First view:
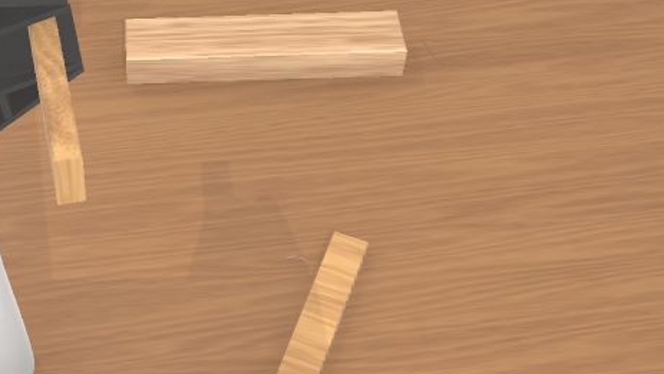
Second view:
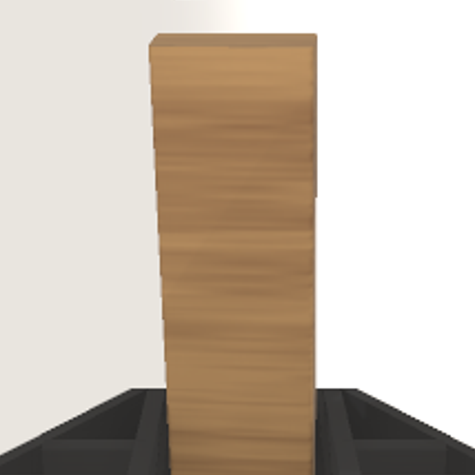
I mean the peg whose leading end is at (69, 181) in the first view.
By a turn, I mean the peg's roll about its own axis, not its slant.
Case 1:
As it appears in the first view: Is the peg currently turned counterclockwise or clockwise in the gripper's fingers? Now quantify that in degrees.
Clockwise, 6°
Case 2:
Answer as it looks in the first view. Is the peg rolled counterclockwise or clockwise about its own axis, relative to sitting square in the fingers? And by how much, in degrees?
Clockwise, 6°
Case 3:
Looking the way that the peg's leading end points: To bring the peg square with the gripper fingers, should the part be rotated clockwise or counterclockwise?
Clockwise
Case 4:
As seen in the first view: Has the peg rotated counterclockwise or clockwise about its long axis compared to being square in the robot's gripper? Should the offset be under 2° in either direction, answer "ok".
Clockwise
